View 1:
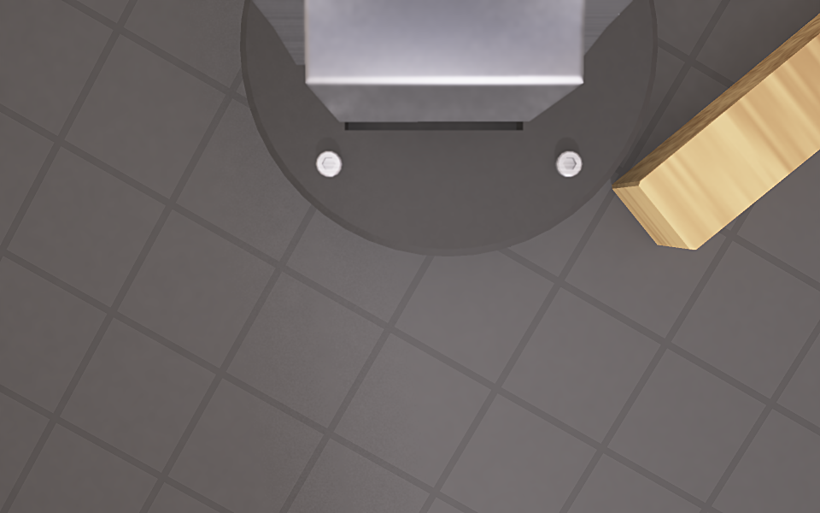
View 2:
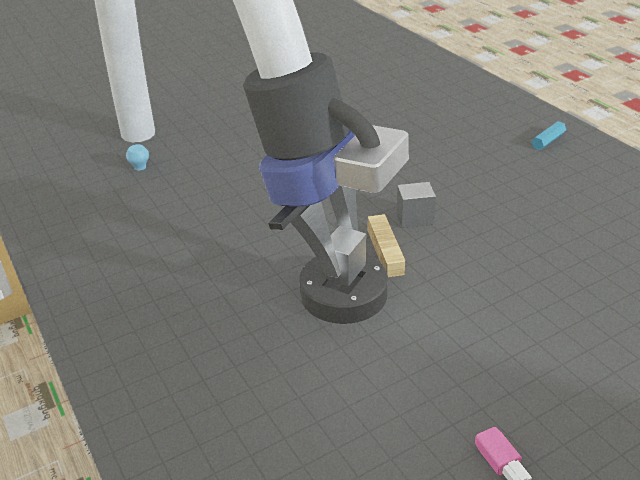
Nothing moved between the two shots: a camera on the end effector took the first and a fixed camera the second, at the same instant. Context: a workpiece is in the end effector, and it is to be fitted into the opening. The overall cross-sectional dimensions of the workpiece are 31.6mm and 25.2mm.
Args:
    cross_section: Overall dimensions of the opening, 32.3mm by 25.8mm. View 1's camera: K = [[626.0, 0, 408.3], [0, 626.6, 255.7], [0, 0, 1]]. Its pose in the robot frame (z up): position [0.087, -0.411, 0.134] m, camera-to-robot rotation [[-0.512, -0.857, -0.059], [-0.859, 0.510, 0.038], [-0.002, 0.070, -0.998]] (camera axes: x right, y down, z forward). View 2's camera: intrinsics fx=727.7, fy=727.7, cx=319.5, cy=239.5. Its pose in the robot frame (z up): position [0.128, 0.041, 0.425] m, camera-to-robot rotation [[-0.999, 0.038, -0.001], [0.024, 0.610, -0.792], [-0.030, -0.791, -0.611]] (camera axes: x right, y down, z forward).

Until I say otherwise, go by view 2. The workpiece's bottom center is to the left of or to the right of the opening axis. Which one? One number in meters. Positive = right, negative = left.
-0.0001
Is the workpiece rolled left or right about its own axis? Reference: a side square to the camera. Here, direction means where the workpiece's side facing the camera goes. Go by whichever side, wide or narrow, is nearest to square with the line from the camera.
Left
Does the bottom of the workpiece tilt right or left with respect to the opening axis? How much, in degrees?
Left, 0.4°
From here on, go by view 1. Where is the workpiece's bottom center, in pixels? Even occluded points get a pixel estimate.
(434, 44)
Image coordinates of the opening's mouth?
(433, 57)
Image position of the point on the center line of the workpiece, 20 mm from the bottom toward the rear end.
(439, 6)
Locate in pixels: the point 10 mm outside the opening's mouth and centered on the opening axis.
(436, 42)
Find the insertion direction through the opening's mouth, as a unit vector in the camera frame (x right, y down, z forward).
[0.00, -0.07, 1.00]
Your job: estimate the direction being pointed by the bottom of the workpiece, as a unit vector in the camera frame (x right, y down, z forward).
[0.01, -0.08, 1.00]
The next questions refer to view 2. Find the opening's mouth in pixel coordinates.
(344, 278)
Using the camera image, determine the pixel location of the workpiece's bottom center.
(343, 271)
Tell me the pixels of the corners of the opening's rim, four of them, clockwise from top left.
(339, 263), (366, 272), (348, 294), (321, 285)
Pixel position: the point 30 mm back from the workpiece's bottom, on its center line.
(343, 243)
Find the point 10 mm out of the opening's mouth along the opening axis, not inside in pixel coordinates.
(344, 269)
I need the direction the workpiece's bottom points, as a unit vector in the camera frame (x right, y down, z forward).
[0.02, 0.79, 0.62]
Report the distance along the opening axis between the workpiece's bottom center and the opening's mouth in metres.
0.0084 m
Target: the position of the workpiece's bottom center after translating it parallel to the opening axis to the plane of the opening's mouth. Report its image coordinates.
(344, 278)
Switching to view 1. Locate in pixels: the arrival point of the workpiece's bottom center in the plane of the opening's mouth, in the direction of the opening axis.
(432, 57)
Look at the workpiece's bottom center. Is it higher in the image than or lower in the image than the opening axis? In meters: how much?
0.0000 m
